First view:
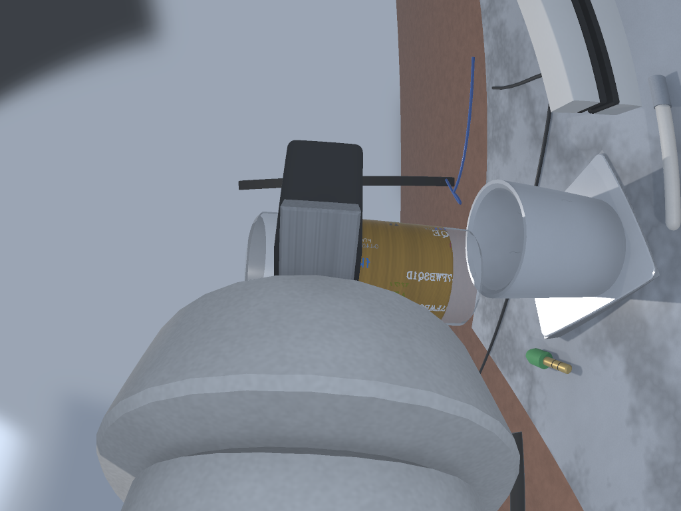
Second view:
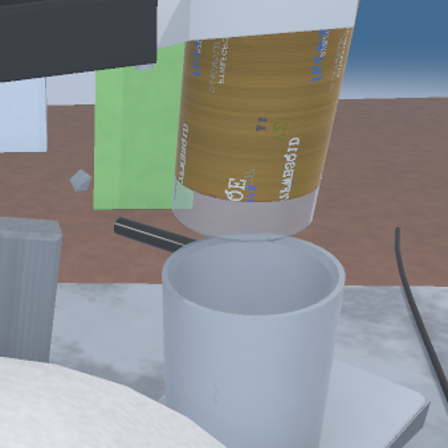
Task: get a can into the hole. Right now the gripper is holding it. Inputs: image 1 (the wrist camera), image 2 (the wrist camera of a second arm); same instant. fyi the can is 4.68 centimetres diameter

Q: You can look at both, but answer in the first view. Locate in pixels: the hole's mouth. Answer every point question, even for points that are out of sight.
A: (491, 238)

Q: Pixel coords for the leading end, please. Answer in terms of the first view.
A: (464, 277)

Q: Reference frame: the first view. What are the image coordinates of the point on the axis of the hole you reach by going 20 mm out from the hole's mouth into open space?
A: (455, 235)

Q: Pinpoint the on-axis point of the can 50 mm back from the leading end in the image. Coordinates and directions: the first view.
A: (363, 270)

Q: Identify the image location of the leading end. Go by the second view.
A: (239, 214)

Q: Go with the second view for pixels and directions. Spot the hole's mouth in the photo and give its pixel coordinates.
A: (249, 270)

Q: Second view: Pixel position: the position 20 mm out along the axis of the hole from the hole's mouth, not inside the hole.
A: (253, 215)

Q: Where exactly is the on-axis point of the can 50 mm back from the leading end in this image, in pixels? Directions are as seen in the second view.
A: (261, 65)

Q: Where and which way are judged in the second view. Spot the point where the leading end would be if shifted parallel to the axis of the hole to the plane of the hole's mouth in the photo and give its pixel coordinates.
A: (238, 242)

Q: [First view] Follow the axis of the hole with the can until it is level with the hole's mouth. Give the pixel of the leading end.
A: (483, 278)

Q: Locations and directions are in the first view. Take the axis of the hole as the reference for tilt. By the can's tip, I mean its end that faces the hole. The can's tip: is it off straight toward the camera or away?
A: Toward, by 5°.

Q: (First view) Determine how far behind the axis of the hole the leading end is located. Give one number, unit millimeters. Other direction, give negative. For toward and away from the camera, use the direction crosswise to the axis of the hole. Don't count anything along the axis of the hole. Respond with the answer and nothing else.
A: 5.7

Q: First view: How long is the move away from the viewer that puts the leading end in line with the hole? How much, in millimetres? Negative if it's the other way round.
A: -5.7

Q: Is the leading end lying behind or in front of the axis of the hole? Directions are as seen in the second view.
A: Behind

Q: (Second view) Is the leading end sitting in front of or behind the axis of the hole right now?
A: Behind
